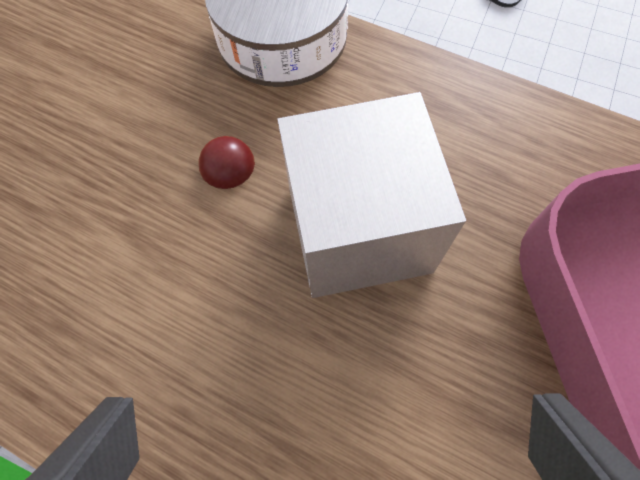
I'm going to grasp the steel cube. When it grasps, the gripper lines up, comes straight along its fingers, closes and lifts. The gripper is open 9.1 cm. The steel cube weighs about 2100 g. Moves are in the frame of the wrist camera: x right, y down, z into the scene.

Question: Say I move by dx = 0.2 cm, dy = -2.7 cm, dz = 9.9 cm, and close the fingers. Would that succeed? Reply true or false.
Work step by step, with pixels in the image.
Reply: Open fingertips: (228, 279) and (434, 276)
Their height above the table: 3.6 cm
Way in: clear.
The fingers overlap it by 1.0 cm from their tips.
They meet a corner or a slope.
That's too steep for friction to hold.
Answer: false
